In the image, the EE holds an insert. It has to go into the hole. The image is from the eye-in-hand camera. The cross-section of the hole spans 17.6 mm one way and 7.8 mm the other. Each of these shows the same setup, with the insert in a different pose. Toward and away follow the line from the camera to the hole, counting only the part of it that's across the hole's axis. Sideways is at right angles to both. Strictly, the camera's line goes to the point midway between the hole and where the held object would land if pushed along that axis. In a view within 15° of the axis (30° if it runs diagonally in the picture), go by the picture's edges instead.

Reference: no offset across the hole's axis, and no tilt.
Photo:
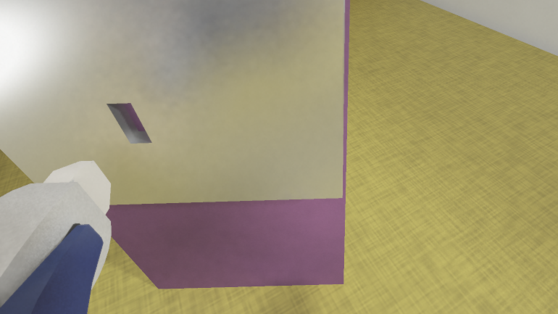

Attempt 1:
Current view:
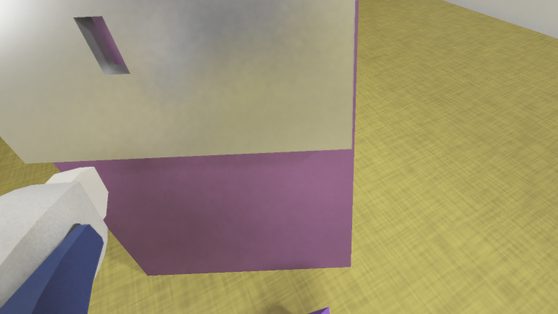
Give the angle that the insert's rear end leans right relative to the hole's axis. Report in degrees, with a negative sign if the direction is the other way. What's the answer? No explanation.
-3
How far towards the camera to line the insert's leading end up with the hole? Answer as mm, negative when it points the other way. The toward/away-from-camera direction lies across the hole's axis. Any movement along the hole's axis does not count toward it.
23
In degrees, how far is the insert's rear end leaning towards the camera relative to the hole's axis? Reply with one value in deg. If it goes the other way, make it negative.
7
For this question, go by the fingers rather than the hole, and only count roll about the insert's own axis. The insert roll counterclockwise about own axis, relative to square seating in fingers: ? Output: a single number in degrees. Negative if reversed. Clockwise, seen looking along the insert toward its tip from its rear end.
0
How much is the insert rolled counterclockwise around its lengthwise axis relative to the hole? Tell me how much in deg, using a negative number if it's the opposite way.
0
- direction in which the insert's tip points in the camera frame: [-0.07, -0.53, 0.84]

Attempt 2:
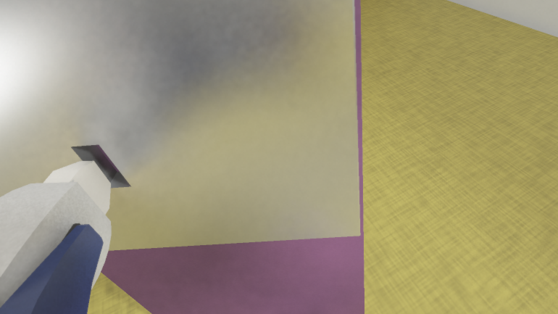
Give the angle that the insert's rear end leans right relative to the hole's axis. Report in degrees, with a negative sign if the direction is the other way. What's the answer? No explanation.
0
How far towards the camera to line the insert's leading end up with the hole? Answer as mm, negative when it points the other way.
3
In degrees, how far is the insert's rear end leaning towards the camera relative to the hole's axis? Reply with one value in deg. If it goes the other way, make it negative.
0
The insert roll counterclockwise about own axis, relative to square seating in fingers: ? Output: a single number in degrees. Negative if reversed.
0
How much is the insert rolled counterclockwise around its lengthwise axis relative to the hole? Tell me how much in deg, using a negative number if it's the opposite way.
-3
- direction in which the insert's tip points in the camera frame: [-0.01, -0.65, 0.76]

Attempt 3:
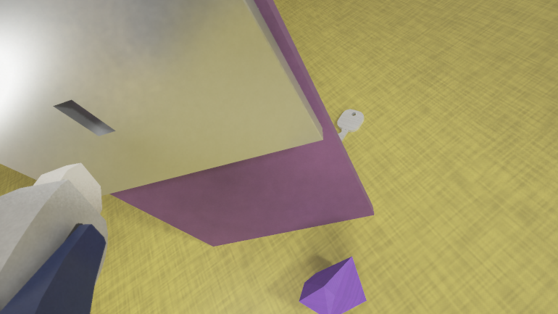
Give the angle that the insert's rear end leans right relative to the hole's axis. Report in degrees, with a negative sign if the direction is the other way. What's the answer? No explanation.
-5
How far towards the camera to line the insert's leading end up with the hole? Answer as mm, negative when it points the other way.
-10
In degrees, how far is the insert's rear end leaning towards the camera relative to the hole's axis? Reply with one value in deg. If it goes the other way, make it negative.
13
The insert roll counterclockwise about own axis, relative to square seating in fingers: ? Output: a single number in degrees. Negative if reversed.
4
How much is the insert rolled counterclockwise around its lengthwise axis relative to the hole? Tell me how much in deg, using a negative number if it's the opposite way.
-13
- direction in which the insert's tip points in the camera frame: [-0.16, -0.60, 0.79]

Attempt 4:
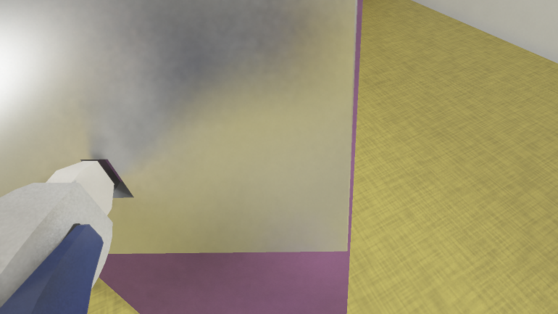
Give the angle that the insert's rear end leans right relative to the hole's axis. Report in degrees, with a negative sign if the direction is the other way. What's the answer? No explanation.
-1
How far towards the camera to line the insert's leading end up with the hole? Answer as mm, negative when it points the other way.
-3
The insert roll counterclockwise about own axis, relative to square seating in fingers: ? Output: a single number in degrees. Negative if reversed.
0
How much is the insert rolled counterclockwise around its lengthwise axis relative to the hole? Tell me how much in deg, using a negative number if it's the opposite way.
0
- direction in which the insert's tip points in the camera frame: [0.02, -0.65, 0.76]

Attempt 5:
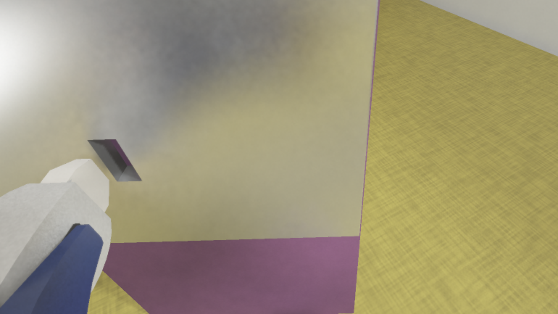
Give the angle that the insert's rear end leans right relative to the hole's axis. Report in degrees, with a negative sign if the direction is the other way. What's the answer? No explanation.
3
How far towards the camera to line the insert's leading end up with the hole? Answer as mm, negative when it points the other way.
4
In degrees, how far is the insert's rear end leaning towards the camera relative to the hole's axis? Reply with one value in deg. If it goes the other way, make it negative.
-2
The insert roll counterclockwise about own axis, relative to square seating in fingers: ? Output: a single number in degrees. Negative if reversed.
0
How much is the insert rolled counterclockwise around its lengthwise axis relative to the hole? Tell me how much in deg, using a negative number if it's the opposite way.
0
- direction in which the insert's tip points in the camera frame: [-0.02, -0.69, 0.72]

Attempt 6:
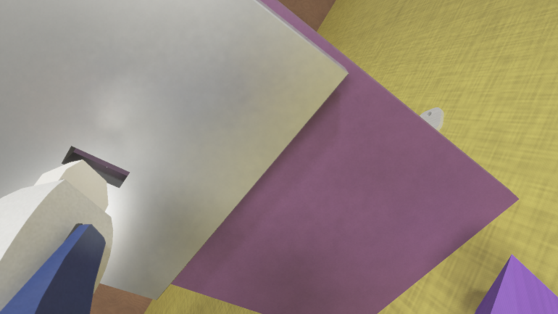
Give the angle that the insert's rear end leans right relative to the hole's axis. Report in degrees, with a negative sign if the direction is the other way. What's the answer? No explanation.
8
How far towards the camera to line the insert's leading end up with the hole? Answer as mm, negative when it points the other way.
-6
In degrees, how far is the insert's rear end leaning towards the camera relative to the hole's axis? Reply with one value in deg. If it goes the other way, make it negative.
-11
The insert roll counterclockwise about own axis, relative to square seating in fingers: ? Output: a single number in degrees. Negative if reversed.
10
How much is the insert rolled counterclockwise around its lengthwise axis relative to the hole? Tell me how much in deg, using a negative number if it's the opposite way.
-38
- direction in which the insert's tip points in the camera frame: [-0.09, -0.66, 0.75]

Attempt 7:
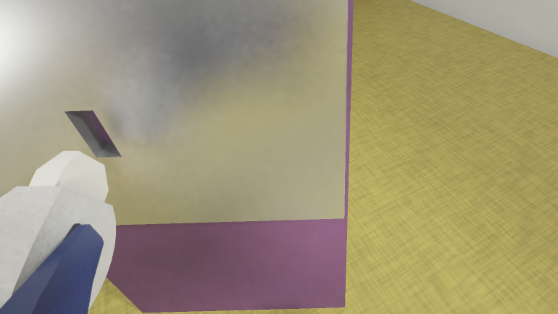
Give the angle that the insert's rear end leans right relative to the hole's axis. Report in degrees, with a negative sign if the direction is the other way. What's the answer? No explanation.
15
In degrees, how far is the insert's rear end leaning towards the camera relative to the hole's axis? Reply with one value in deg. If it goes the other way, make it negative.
-16
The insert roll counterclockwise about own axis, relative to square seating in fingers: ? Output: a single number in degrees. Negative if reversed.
2
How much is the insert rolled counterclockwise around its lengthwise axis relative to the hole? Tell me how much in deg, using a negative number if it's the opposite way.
2
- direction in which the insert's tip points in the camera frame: [0.01, -0.88, 0.48]
